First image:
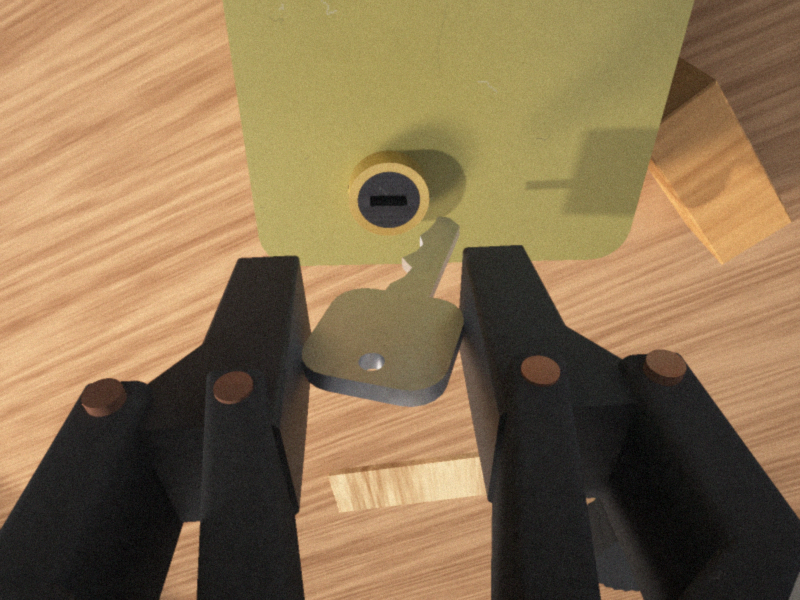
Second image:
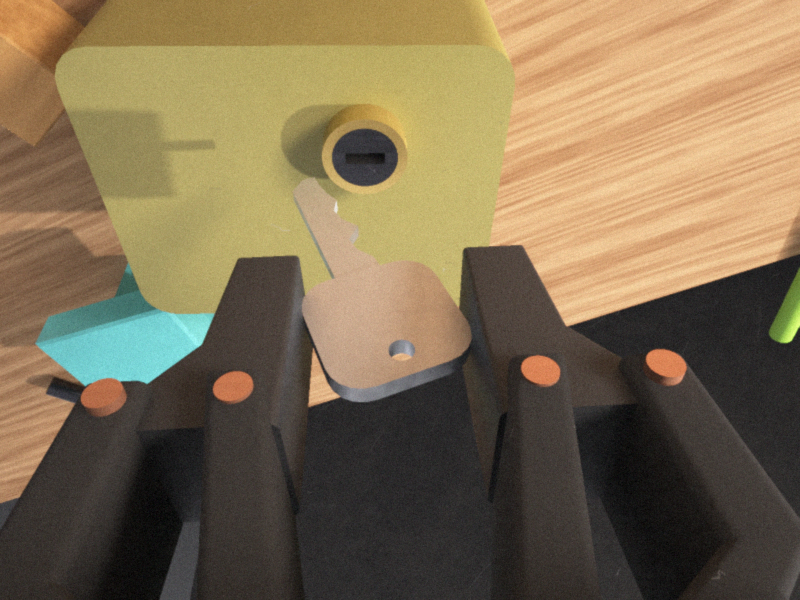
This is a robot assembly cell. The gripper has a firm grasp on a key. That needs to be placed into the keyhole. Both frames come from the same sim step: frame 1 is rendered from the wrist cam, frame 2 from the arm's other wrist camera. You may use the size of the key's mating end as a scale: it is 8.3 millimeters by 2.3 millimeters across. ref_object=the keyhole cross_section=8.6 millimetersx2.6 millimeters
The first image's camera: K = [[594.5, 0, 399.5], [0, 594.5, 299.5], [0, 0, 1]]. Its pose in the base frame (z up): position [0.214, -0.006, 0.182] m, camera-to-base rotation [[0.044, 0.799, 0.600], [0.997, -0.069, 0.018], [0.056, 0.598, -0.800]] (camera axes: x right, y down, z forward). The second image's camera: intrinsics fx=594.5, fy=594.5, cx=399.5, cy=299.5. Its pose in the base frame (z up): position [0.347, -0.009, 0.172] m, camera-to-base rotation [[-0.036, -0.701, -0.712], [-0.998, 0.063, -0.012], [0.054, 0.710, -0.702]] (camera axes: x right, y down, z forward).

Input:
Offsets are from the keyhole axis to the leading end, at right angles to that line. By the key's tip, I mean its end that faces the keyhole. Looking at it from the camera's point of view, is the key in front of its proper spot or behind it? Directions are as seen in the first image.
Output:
behind
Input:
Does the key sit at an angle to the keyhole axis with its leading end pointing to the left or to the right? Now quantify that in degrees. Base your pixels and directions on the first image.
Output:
19° right
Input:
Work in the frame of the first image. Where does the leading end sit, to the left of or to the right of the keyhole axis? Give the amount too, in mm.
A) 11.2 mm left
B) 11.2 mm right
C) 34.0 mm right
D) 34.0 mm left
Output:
B
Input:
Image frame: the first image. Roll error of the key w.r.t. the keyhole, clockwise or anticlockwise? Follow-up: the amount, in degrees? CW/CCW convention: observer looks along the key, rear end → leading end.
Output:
2° anticlockwise
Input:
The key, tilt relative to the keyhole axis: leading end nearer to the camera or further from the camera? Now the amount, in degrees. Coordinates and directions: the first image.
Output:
4° further
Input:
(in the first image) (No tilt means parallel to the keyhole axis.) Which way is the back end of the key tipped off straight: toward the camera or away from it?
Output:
The back end is tipped toward the camera.
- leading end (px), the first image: [443, 221]
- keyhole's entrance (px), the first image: [388, 200]
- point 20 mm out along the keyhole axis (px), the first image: [393, 247]
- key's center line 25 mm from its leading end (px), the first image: [412, 285]
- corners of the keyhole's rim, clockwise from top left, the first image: [370, 195], [407, 195], [407, 205], [370, 206]
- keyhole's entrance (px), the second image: [365, 158]
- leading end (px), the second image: [309, 183]
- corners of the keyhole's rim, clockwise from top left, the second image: [344, 153], [384, 152], [384, 163], [345, 164]
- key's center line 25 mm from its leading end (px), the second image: [350, 260]
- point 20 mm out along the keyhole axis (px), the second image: [366, 215]
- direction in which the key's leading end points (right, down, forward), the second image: [-0.38, -0.66, 0.64]
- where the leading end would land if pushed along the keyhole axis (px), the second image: [311, 157]
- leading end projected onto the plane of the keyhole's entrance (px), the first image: [438, 201]
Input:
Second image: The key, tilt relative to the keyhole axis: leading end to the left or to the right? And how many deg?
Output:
20° left
